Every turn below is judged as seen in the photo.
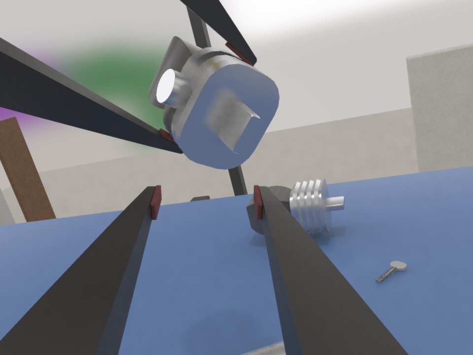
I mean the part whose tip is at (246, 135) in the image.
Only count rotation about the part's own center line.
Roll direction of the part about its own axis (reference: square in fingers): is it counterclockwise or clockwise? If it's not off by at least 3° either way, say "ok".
Counterclockwise
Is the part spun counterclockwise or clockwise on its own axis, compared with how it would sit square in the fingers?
Counterclockwise
